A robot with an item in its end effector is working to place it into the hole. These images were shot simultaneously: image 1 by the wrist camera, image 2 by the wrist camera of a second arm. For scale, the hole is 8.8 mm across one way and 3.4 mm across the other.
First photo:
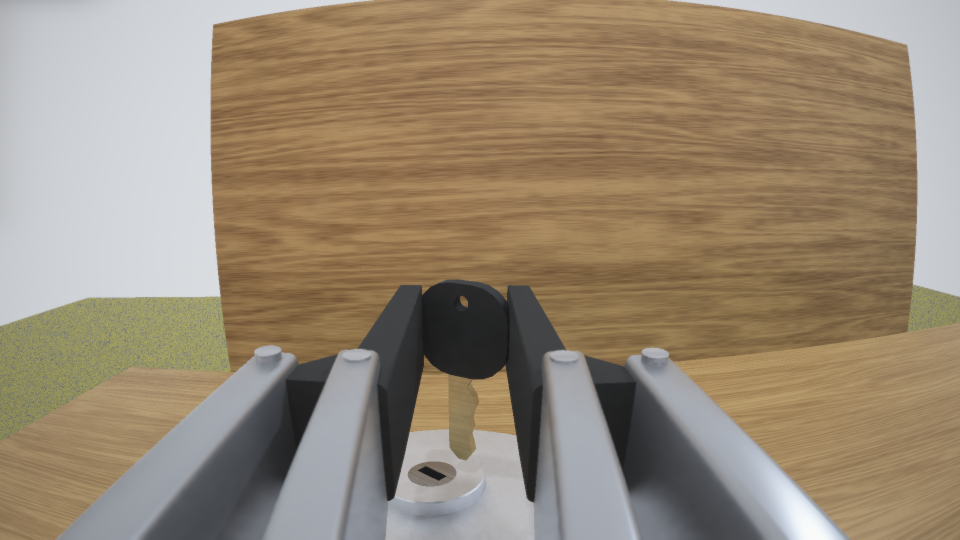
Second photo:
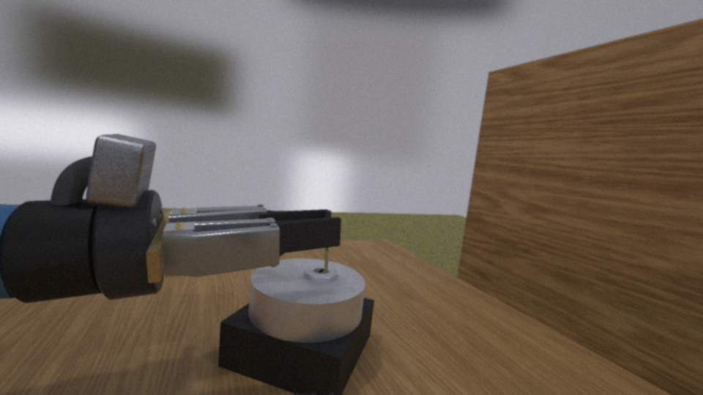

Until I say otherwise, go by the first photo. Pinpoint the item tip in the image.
[464, 457]
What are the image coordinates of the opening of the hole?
[432, 473]
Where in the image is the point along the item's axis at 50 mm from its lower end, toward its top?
[464, 288]
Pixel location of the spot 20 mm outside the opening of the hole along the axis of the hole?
[427, 411]
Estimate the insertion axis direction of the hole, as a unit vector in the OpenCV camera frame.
[0.03, 0.99, 0.13]
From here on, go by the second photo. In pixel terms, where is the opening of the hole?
[321, 270]
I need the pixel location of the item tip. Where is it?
[326, 269]
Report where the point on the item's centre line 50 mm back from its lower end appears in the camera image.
[328, 213]
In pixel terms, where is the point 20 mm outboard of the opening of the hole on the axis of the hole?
[323, 249]
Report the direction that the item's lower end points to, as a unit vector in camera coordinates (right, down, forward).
[-0.05, 0.98, 0.19]
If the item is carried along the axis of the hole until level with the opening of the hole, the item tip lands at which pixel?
[325, 274]
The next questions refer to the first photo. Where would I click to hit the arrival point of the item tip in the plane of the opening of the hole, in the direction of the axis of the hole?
[464, 471]
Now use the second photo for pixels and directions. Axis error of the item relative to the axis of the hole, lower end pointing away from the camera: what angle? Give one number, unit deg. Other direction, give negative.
3.7
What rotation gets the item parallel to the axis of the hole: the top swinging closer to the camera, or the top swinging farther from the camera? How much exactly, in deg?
Farther, 3.7°
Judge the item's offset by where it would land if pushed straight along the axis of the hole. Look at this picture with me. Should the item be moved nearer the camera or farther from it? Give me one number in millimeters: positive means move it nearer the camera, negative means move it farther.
-8.5 mm
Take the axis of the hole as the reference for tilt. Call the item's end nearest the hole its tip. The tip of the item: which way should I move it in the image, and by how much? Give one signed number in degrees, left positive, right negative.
3.4°
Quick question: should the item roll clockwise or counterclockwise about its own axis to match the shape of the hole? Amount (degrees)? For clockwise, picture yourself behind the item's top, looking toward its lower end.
Clockwise, 16.9°
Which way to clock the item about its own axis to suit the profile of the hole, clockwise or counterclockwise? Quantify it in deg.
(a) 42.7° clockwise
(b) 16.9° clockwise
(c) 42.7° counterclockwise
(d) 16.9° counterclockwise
b
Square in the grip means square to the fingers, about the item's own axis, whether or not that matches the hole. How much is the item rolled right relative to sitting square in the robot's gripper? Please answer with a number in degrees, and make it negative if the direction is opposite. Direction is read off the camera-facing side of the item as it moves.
-25.1
